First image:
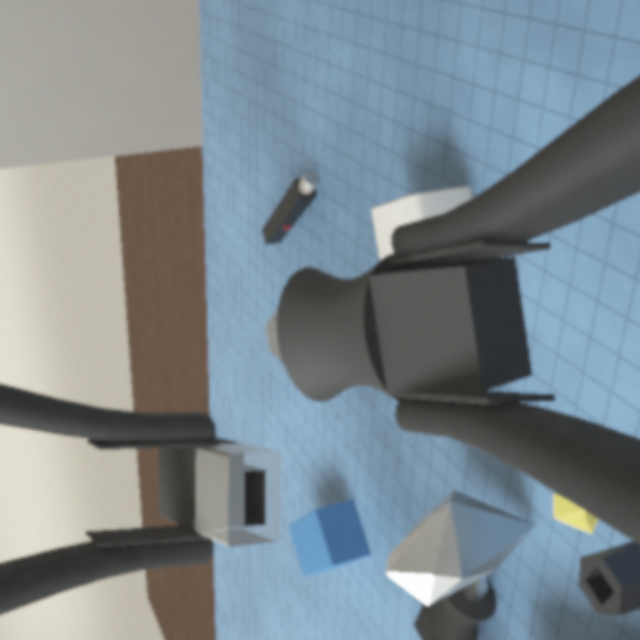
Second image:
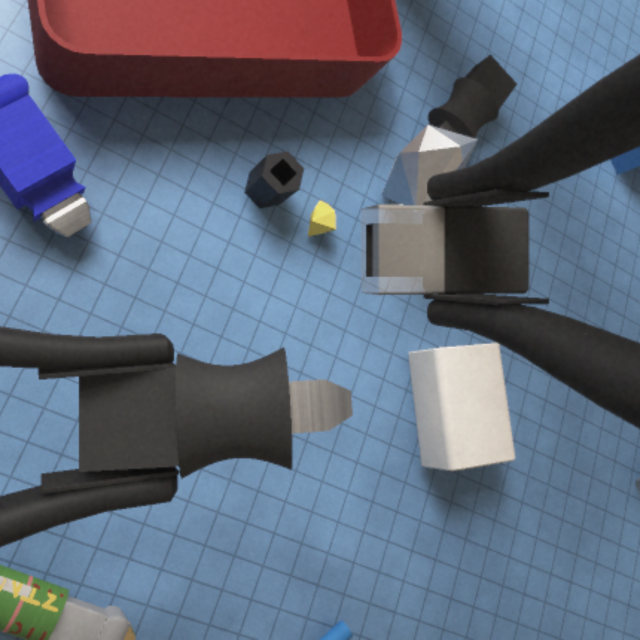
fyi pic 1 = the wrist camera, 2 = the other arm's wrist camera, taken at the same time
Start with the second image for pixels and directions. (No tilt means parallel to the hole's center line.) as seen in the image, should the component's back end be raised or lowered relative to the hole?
it should be raised.
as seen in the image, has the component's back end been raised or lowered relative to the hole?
it's been lowered.
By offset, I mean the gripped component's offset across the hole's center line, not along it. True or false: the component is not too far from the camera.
False
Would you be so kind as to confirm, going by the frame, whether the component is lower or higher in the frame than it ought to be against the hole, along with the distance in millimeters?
Lower, 41 mm
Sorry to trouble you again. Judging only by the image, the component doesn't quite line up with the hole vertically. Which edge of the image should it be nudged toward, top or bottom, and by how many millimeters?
Top, 41 mm
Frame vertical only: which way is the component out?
Toward the bottom
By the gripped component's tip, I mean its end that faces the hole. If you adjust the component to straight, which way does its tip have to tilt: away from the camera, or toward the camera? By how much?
Away from the camera, 6.9 degrees
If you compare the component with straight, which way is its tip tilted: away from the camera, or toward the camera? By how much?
Toward the camera, 6.9 degrees
